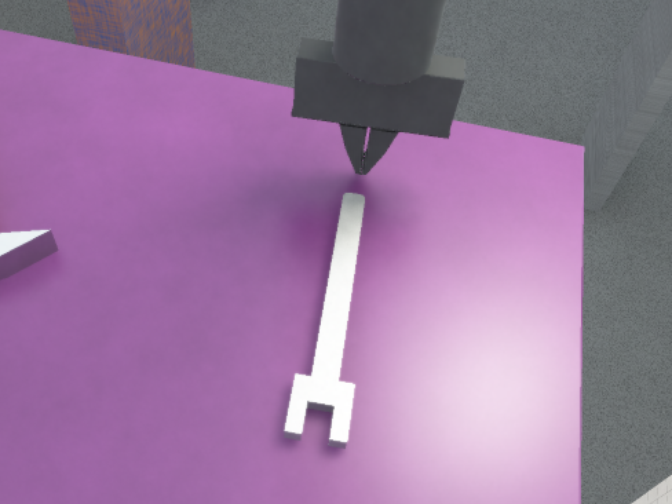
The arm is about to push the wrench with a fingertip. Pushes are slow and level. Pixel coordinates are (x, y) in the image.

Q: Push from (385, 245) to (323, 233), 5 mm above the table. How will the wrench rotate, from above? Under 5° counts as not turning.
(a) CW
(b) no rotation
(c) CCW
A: c
